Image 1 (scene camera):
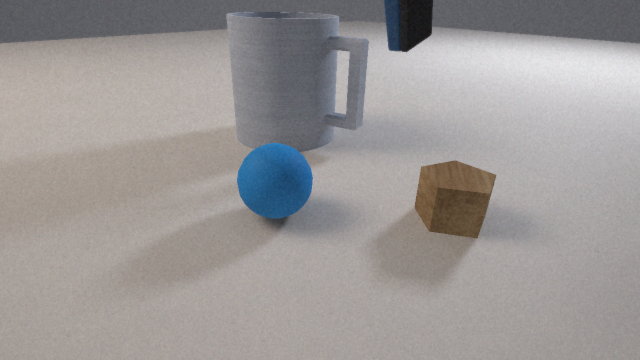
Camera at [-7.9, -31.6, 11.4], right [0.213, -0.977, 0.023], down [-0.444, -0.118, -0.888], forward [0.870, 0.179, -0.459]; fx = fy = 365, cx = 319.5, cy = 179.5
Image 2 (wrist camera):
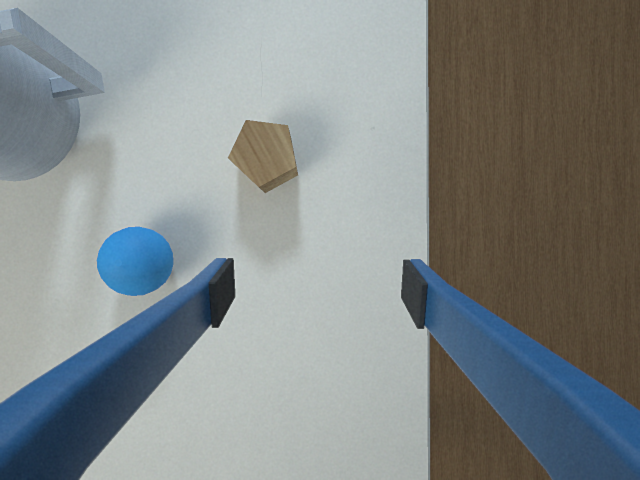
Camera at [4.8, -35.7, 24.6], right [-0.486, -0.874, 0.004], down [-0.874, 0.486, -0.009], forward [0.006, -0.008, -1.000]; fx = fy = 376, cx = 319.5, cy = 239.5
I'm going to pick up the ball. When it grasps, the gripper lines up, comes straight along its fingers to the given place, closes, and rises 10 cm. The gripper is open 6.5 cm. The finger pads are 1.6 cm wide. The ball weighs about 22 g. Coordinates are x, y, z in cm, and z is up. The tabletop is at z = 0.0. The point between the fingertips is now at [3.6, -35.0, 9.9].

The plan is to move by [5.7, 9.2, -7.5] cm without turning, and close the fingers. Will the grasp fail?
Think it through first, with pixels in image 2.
Open fingertips: [78, 257] and [189, 257]
Their height above the table: 2.4 cm
Way in: clear.
The fingers overlap it by 1.8 cm from their tips.
Width at the pads: 4.0 cm
Once gripped, the pads press on it about 10° from head-on.
Weight: about 22 g
Center of mass: [136, 261]
The pads can hold that.
Answer: No.

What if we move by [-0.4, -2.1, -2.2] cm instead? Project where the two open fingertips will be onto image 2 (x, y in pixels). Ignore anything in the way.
[291, 258] and [436, 259]

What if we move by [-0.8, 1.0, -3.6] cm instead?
[240, 294] and [374, 295]

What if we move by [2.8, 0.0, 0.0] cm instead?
[199, 214] and [366, 215]

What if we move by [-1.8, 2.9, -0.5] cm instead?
[195, 352] and [357, 353]

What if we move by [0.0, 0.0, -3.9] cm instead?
[252, 270] and [384, 271]

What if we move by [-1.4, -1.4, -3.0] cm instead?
[290, 283] and [428, 284]

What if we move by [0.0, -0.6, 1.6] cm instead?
[239, 273] and [426, 274]

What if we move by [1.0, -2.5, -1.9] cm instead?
[283, 226] and [430, 227]
